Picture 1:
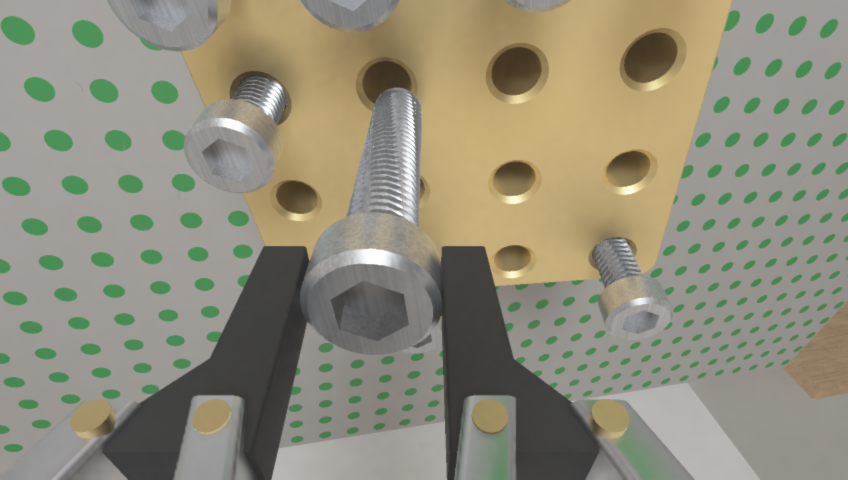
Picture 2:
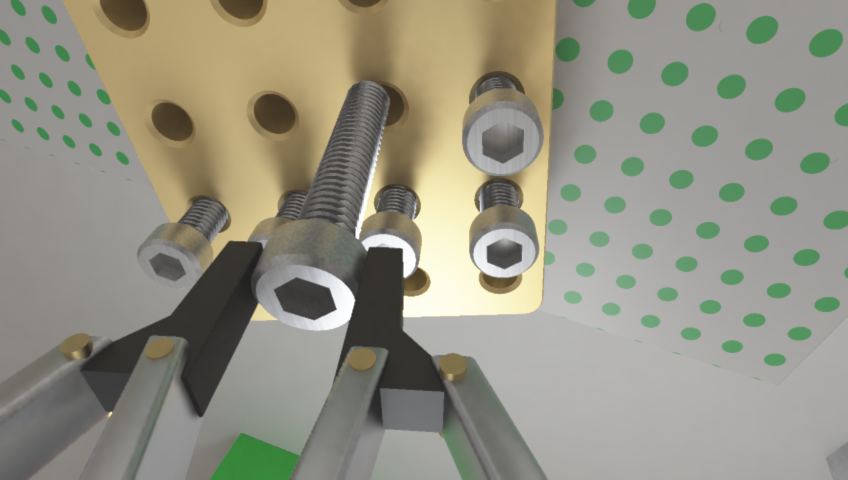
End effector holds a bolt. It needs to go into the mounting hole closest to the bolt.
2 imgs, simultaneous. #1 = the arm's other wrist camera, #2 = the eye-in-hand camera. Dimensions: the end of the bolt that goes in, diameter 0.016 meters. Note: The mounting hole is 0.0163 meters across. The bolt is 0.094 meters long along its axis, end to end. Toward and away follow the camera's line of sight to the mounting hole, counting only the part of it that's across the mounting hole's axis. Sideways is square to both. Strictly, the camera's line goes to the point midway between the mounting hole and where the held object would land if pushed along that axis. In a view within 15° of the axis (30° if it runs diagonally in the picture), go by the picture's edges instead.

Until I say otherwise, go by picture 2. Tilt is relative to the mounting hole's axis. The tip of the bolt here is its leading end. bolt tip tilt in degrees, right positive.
-3.0

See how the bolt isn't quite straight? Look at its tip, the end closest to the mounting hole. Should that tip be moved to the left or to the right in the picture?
Right

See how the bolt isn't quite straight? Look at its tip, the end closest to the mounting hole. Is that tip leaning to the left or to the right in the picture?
Left

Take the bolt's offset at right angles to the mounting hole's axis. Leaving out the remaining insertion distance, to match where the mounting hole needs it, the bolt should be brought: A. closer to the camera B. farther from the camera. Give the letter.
B

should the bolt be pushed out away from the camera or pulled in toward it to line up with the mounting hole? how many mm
pushed out away from the camera, 3.0 mm

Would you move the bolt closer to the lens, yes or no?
No

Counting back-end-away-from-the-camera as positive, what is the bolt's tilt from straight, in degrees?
5.5 degrees

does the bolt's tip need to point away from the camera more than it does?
yes

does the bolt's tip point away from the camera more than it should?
no

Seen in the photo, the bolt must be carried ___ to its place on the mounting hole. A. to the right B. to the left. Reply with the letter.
A
